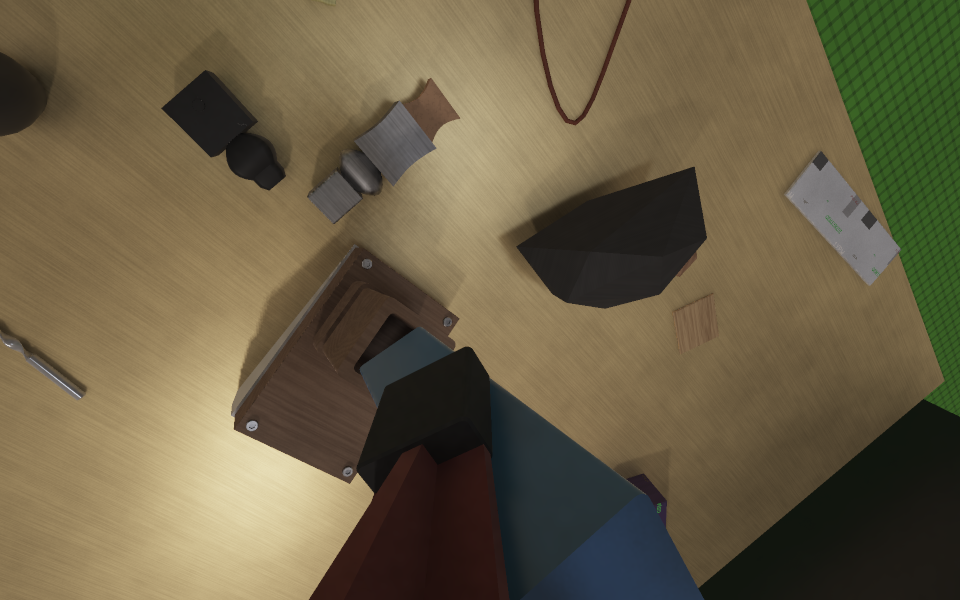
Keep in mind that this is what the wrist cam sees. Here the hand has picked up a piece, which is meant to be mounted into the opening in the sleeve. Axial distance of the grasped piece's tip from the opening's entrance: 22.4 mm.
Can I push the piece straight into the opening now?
Not yet. Tilt the piece's tail end 5° right, pivoting on its leading end. Roll it 21° counterclockwise, as seen from its tail end. Shift the piece 3 mm right and 1 mm up in the image. Then push it straight in.

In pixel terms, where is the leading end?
(409, 375)

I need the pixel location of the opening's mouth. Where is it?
(399, 357)

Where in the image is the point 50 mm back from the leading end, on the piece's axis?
(456, 432)

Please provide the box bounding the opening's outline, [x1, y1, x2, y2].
[351, 310, 444, 402]

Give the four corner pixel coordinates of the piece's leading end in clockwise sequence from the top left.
(357, 368), (421, 324), (458, 381), (399, 425)

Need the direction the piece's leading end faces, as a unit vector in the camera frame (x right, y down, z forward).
[-0.36, -0.15, 0.92]

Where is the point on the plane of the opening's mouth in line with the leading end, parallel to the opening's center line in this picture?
(392, 360)
